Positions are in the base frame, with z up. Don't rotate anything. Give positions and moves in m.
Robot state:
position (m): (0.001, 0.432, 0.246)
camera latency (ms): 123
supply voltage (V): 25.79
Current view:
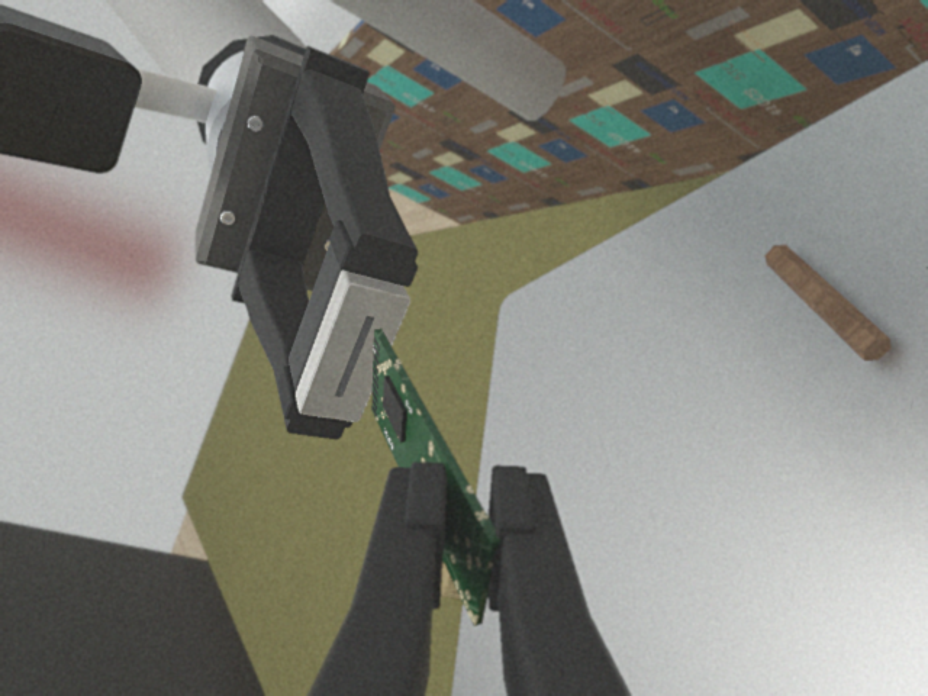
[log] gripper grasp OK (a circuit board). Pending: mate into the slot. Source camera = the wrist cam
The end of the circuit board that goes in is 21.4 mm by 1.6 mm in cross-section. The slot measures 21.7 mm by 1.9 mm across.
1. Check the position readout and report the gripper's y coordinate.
0.432 m
